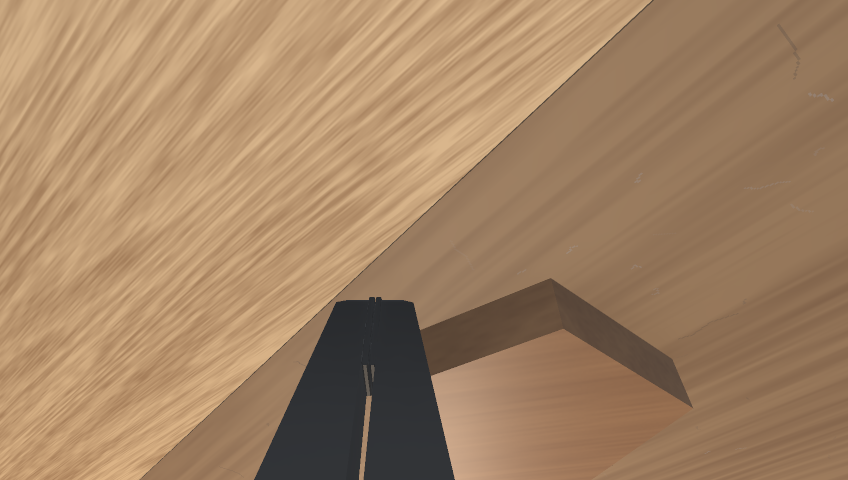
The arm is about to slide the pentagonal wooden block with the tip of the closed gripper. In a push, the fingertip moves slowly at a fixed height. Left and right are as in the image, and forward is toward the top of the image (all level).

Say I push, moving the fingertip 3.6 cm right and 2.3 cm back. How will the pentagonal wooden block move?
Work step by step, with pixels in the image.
The push goes from (377, 313) to (536, 377).
In the image, it goes mostly right.
The center of mass is at (521, 403). Projected to the push's height, it's at (522, 411).
The push's line passes above the center of mass.
Pushing right, above the center of mass, turns it clockwise.
Answer: It slides, and turns clockwise by about 25° (seen from above).

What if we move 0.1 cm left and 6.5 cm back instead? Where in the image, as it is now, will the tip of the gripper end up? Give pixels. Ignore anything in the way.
(386, 458)
